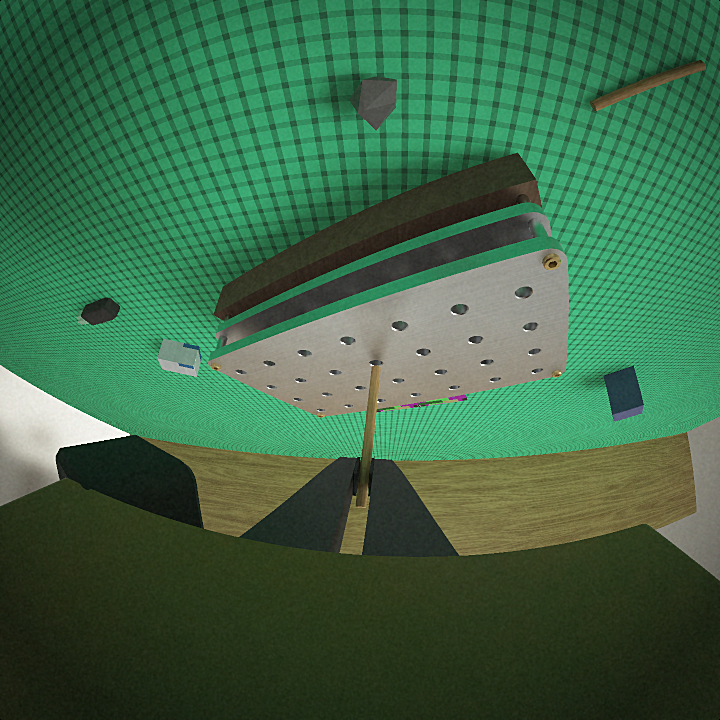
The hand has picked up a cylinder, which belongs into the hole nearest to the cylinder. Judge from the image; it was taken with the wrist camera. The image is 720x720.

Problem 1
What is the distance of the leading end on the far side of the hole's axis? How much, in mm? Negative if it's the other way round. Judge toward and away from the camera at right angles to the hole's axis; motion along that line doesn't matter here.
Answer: 0

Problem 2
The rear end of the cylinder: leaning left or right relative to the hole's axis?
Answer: Left

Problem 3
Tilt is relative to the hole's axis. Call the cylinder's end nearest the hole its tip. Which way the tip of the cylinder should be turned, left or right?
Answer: It should be turned to the left.

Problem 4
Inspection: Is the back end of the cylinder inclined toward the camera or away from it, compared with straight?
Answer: The back end is inclined 3° toward the camera.

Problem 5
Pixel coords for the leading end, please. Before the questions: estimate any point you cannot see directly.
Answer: [376, 367]

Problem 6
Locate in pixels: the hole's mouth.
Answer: [376, 363]

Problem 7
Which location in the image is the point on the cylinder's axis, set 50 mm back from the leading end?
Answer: [364, 477]

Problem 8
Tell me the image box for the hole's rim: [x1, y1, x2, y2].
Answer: [369, 360, 382, 366]

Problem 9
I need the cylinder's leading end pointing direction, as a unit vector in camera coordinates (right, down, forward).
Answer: [0.12, -0.86, 0.49]

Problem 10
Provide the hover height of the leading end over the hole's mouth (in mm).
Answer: 2 mm

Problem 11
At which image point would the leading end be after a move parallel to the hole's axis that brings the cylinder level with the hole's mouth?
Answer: [376, 363]

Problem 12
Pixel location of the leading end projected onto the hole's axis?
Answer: [376, 367]
